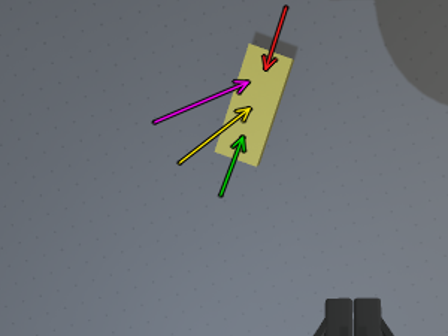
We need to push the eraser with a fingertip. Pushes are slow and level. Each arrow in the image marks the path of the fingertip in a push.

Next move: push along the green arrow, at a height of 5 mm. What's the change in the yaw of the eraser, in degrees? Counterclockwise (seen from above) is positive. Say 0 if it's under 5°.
0
